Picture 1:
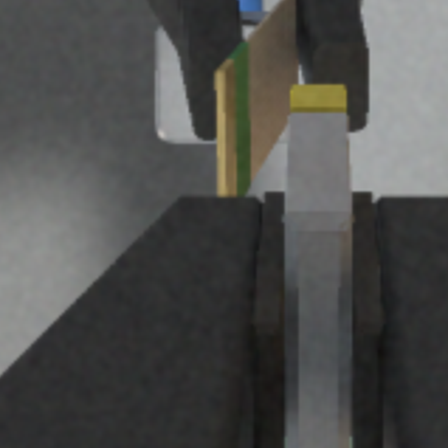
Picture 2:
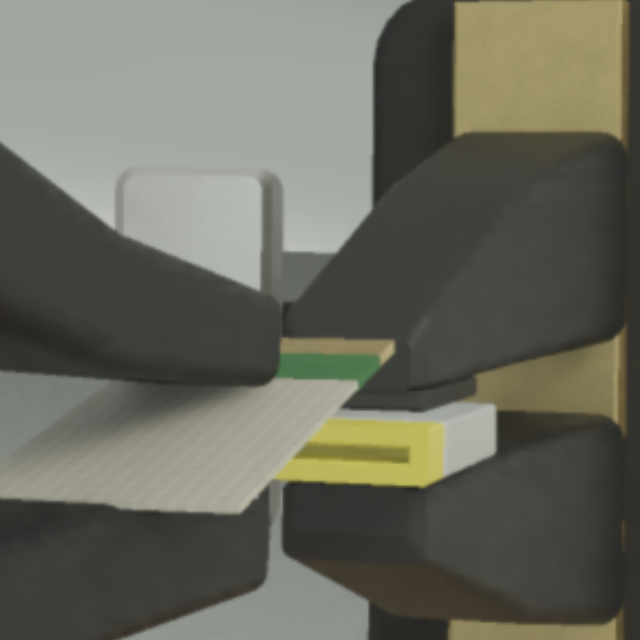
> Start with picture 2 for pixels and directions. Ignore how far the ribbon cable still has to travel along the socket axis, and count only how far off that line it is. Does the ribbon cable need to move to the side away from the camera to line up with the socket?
Yes
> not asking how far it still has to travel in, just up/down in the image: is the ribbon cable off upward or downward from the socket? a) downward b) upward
b
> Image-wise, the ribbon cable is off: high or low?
High
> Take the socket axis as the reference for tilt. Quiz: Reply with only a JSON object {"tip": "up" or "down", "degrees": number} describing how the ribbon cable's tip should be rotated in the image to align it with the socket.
{"tip": "down", "degrees": 13}
